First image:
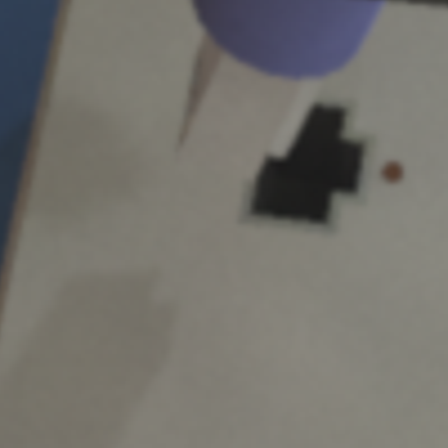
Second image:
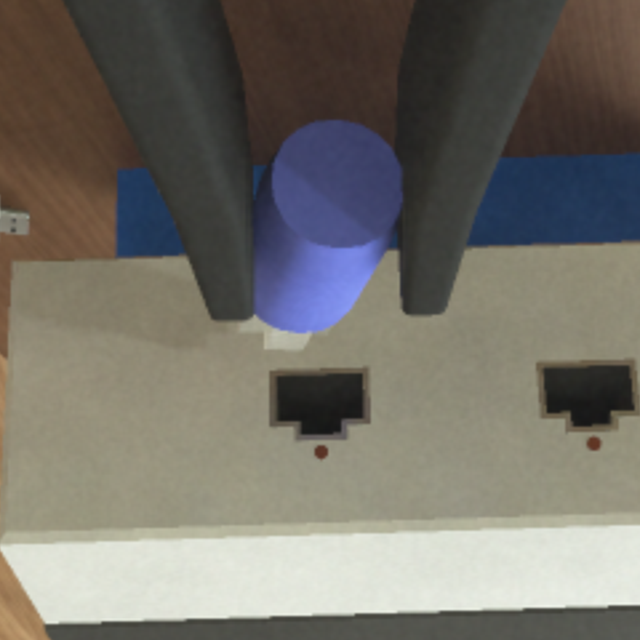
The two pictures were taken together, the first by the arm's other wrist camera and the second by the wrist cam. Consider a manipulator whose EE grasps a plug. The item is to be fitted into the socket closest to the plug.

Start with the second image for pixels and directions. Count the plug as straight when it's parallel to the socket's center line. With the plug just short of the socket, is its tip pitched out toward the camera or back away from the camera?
Back away from the camera
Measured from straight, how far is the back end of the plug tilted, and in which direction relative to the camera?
18°, toward the camera
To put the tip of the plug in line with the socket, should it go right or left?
Right
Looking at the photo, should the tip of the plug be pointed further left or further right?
It should be pointed further right.
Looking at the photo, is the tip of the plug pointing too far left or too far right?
It's pointing too far left.
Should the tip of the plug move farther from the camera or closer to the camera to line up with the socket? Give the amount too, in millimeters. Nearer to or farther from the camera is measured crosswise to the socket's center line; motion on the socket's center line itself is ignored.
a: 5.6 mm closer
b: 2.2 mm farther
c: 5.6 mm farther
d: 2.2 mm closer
a
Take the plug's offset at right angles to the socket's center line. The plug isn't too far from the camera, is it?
Yes, it is.
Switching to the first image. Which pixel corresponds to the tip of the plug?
[223, 116]
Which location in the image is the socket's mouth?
[298, 160]
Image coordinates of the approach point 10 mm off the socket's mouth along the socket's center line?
[296, 103]
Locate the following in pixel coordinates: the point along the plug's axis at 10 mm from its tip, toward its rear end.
[257, 44]
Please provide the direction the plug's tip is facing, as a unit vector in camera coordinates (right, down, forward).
[-0.35, 0.43, 0.83]
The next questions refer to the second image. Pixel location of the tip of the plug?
[283, 308]
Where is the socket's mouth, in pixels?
[319, 397]
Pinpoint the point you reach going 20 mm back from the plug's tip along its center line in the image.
[303, 262]
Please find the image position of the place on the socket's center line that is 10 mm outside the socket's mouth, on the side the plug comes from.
[318, 359]
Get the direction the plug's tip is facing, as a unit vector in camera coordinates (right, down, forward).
[-0.16, 0.01, 0.99]
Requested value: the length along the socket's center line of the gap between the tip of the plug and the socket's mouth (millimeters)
13.8
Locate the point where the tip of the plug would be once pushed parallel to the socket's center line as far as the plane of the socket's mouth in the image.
[287, 363]
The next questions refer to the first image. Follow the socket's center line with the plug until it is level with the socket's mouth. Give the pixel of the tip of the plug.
[232, 195]
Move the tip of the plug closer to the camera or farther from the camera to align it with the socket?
Farther
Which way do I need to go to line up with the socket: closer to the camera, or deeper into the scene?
Deeper into the scene.
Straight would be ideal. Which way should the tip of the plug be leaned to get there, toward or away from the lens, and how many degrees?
Away from the lens, 5°
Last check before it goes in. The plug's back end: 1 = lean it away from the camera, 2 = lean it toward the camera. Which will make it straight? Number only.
2
